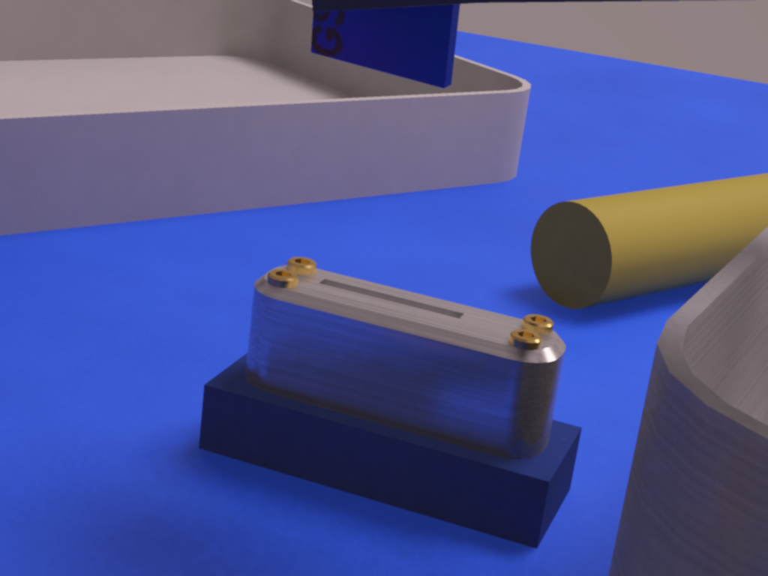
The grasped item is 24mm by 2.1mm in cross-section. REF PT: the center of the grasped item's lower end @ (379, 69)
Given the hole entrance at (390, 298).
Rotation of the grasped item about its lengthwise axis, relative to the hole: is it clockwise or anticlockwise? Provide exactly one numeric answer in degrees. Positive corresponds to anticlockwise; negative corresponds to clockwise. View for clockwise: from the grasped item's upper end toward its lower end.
-10.1
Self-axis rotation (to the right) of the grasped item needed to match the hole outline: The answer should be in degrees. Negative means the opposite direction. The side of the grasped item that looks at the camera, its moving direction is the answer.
+10.1
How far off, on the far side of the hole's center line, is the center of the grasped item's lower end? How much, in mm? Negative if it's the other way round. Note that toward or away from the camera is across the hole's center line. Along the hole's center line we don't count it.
-0.7
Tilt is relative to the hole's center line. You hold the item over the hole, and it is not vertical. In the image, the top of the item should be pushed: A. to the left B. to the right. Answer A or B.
B
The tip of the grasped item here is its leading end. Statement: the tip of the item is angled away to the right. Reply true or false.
true
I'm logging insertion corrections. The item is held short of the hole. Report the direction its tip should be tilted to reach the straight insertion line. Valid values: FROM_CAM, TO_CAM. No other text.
TO_CAM
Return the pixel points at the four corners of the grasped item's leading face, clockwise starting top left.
(310, 52), (318, 50), (451, 85), (444, 89)
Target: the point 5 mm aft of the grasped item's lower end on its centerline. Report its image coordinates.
(382, 37)
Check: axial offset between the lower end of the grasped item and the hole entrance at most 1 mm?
No
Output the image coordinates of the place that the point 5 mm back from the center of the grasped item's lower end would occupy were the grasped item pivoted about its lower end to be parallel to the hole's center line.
(383, 36)
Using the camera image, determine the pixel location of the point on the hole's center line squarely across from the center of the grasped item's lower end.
(421, 73)
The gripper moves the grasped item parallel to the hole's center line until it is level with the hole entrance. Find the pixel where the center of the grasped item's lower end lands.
(351, 294)
